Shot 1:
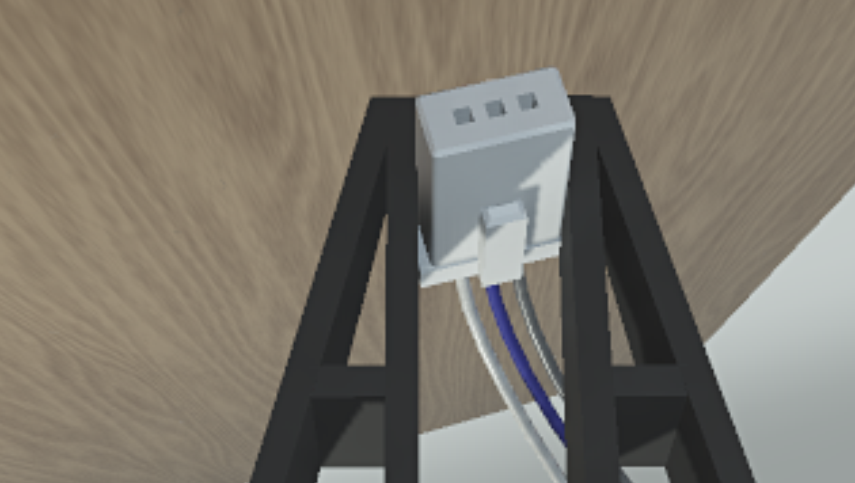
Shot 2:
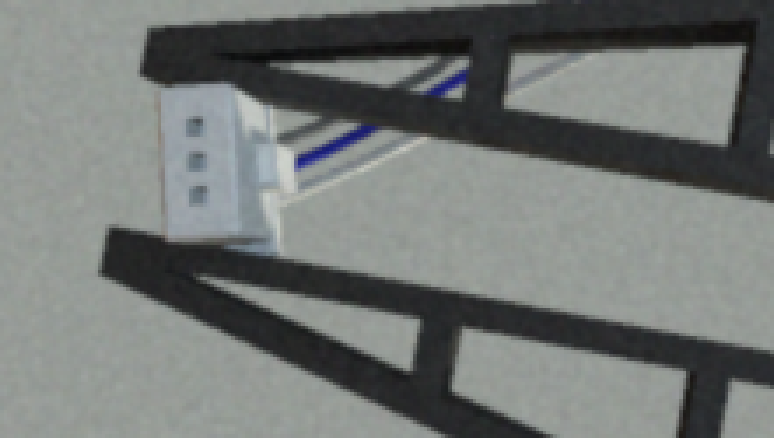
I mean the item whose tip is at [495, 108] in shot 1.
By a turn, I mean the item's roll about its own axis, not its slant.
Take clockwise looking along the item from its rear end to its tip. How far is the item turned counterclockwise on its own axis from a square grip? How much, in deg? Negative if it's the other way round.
-14

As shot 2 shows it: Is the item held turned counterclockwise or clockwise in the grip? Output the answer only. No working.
counterclockwise

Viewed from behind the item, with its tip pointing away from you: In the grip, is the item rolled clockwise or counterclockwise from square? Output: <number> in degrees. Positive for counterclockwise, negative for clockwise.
-14

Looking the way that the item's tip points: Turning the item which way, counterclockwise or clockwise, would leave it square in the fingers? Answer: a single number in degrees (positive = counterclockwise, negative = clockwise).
14
